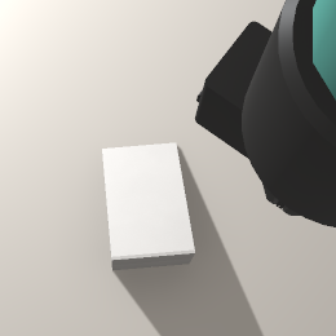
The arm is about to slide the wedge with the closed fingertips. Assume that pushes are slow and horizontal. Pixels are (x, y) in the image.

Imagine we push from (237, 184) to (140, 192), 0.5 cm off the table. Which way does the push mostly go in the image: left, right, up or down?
left

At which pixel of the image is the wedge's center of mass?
(147, 218)

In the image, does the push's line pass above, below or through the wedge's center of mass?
Above it

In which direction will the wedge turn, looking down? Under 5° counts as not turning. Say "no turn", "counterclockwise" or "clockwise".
counterclockwise
